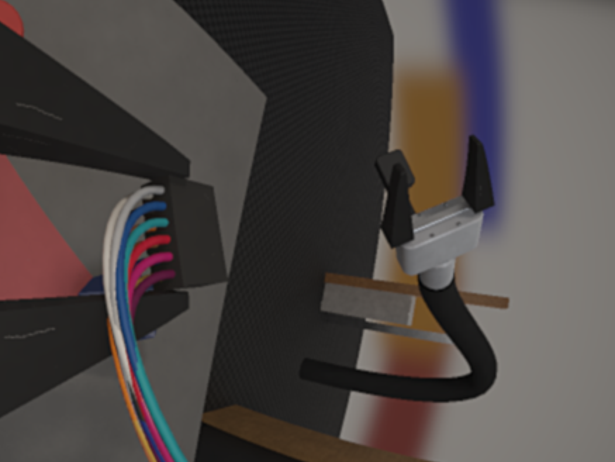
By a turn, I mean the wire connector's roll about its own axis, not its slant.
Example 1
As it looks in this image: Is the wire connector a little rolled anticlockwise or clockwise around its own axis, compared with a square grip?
anticlockwise
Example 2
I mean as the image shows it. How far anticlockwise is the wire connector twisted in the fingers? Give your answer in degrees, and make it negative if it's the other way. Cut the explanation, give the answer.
11
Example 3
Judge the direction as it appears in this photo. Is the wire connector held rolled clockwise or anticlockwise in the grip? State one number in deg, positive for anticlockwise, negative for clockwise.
11
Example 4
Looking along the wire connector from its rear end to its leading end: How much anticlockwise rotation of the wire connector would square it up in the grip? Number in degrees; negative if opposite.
-11
